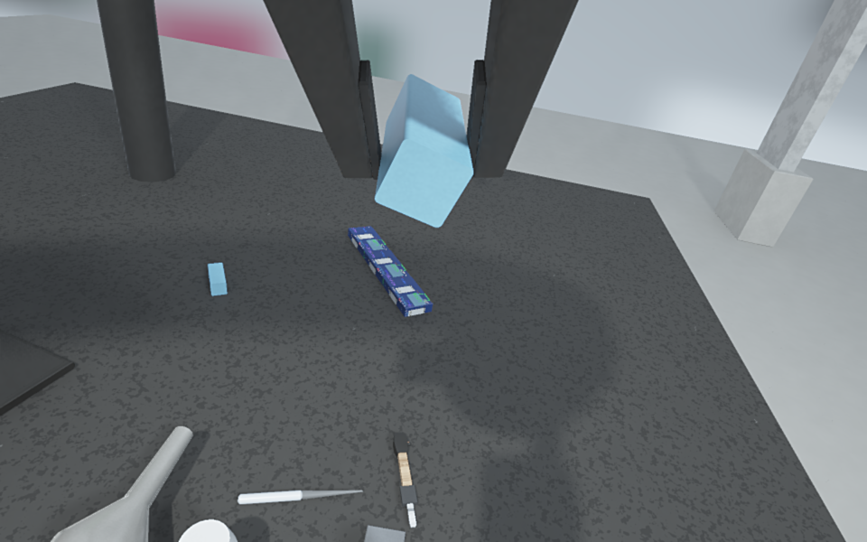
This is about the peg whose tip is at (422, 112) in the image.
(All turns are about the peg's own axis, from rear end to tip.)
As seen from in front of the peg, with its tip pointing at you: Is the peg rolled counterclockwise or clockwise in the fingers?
Counterclockwise

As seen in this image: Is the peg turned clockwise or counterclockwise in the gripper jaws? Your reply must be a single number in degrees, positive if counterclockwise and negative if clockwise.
-27
